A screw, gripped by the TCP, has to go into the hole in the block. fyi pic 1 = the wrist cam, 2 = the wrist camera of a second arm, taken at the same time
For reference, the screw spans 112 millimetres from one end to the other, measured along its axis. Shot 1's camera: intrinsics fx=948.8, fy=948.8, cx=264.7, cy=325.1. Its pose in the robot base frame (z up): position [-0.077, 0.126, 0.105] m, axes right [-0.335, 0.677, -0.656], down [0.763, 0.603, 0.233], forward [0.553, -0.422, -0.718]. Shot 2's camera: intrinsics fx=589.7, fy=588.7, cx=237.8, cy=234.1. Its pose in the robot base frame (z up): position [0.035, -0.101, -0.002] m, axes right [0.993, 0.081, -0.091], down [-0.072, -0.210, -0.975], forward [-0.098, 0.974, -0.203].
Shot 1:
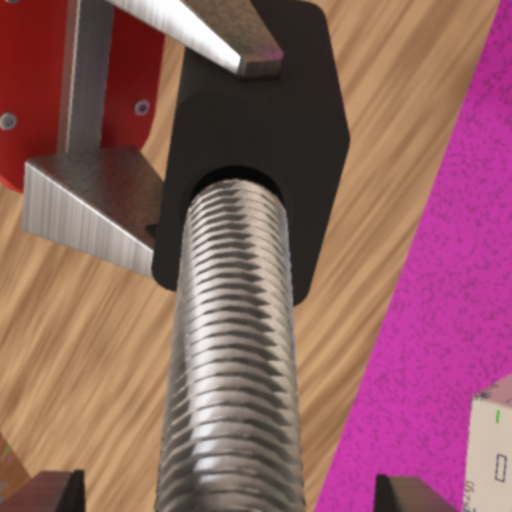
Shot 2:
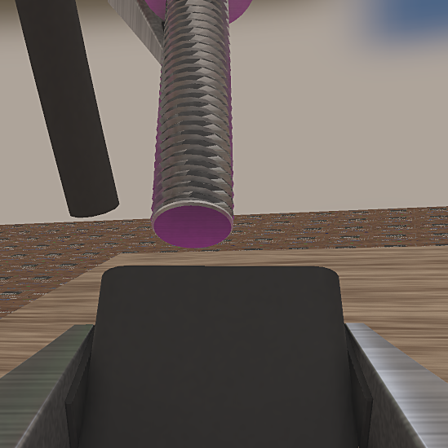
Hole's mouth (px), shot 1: (236, 213)
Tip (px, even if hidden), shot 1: (236, 223)
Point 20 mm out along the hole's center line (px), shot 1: (235, 263)
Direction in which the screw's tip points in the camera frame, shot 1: [-0.02, -0.58, 0.82]
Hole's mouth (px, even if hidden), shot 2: (227, 302)
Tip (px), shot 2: (192, 228)
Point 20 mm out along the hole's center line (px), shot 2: (227, 226)
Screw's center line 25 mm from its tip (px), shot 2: (194, 147)
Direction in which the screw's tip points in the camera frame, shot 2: [0.02, 0.84, -0.54]
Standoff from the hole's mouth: 18.7 mm
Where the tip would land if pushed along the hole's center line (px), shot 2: (189, 299)
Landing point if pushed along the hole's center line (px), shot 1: (236, 178)
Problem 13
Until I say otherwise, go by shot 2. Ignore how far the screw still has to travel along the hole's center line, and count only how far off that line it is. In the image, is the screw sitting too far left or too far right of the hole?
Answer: Left
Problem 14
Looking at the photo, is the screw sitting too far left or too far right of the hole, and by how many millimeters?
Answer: Too far left, 8.3 mm
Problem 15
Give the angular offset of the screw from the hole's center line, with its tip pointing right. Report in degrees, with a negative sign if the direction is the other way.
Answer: 1
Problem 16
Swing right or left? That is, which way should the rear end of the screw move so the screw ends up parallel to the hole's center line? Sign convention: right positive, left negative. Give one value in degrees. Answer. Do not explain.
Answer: 1
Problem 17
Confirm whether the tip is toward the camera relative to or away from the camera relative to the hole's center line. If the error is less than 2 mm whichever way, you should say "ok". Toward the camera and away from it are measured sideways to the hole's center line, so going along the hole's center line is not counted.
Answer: ok
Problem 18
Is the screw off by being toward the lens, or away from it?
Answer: Toward the lens, 1.2 mm.
